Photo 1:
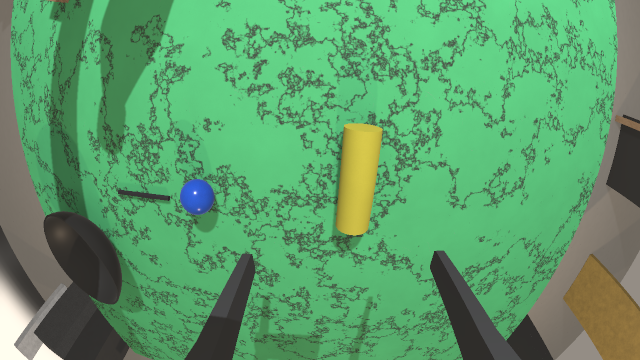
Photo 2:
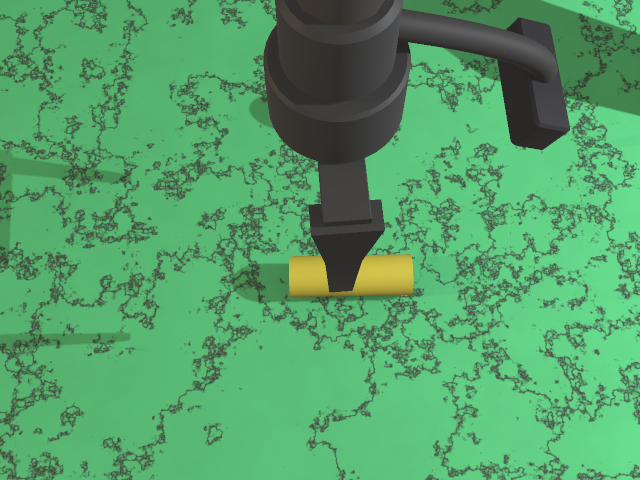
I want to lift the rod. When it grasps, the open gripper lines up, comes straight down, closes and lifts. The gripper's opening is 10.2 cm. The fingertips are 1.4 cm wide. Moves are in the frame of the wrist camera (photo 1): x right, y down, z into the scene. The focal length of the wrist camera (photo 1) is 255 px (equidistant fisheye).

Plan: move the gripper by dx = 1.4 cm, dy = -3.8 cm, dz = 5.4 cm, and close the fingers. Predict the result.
The fingers miss it, and close on air.

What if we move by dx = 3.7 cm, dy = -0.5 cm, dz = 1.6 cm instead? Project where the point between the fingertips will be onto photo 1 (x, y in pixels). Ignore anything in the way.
(401, 245)

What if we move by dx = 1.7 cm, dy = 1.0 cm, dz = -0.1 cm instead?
(374, 278)

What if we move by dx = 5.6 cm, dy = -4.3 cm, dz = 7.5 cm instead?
(402, 183)

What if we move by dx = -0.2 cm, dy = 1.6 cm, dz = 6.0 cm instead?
(335, 258)

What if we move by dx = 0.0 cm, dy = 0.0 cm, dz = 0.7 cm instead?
(343, 259)

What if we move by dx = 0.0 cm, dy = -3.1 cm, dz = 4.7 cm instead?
(339, 201)

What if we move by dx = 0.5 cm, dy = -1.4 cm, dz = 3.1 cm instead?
(348, 228)

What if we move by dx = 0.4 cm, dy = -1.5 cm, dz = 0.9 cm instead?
(351, 233)
